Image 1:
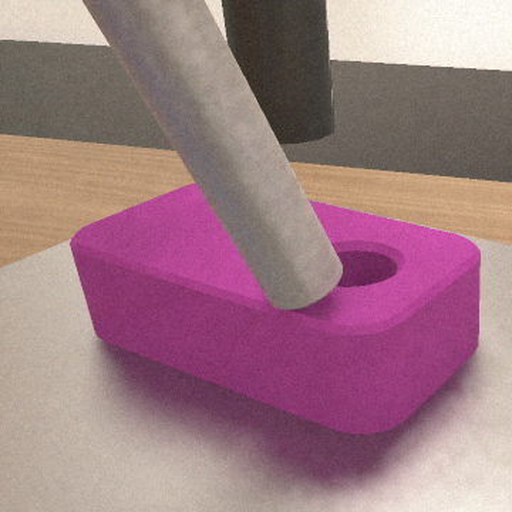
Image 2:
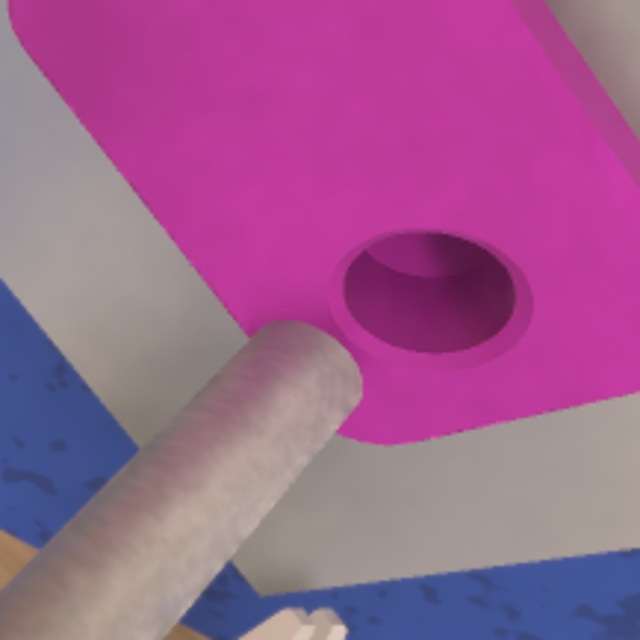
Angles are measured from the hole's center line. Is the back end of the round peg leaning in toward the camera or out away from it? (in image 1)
toward

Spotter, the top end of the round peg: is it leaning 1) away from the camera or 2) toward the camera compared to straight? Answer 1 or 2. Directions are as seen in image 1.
2

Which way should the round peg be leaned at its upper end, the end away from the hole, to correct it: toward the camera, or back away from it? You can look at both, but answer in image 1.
Back away from it

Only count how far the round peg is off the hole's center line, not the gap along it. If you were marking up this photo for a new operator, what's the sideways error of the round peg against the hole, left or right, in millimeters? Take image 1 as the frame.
Left, 8 mm

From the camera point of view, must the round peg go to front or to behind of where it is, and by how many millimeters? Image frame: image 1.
To behind, 13 mm

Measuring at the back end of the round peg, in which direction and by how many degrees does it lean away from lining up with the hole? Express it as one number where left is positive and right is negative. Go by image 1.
+19°

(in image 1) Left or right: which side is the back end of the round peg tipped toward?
Left
